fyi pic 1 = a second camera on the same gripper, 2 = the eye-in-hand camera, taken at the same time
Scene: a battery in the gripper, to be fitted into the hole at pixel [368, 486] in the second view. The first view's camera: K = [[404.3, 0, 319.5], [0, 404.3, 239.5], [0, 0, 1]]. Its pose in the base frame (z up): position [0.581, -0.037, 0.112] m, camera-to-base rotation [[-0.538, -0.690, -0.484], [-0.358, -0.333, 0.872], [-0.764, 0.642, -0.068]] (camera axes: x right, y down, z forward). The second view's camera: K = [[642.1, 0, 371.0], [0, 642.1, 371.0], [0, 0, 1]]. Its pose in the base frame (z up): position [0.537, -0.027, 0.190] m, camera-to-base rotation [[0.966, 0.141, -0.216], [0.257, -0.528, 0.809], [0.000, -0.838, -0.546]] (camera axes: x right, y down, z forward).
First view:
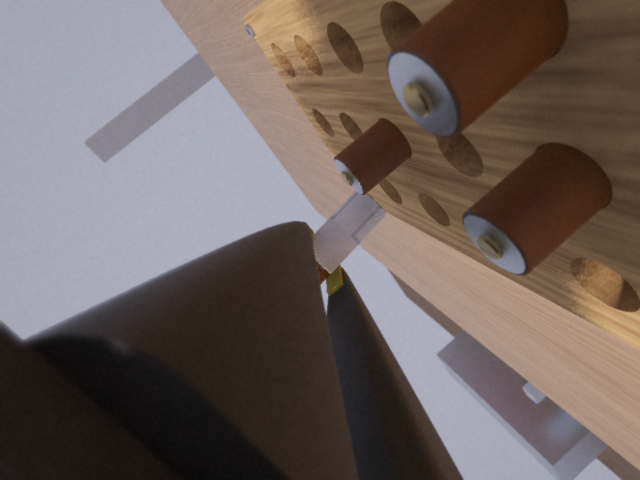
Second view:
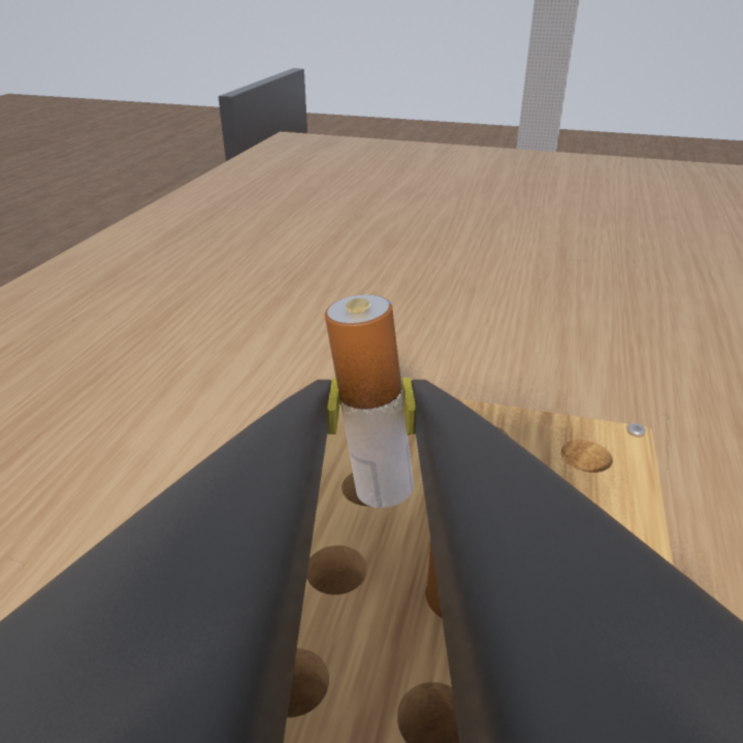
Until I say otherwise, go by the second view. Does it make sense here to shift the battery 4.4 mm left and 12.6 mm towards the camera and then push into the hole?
No. That move goes the wrong way. Swing the battery's back end 7 degrees right, pivoting on its tip. Shift the battery 4.4 mm left and 12.6 mm away from the camera. Then guide it straight in.
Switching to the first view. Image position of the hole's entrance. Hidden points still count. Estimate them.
[389, 189]
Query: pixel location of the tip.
[372, 201]
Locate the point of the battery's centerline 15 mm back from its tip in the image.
[343, 231]
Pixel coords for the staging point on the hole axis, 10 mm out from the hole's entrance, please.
[370, 206]
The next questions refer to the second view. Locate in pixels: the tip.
[385, 488]
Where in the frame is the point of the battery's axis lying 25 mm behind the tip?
[372, 406]
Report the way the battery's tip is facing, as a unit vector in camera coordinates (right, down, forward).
[0.12, 0.85, 0.52]
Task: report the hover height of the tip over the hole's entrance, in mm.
11.4
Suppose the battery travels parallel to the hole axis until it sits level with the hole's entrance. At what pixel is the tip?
[384, 521]
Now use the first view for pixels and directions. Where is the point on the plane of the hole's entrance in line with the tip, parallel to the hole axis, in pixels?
[395, 181]
